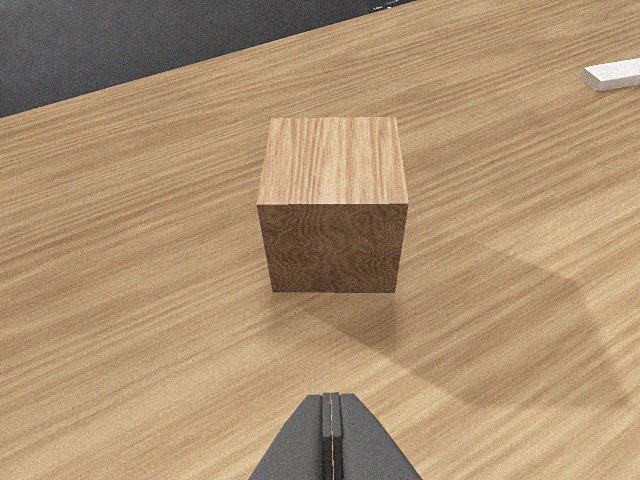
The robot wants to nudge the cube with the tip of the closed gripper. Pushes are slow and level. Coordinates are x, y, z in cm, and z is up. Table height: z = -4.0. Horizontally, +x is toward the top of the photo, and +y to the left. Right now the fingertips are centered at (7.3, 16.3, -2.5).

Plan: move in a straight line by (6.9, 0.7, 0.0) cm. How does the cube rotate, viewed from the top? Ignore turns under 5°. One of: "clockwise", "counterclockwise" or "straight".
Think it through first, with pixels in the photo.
The push goes from (331, 414) to (310, 245).
In the photo, it goes mostly up.
The center of mass is at (333, 206). Projected to the push's height, it's at (333, 223).
The push's line passes left of the center of mass.
Pushing up, left of the center of mass, turns it clockwise.
Answer: clockwise
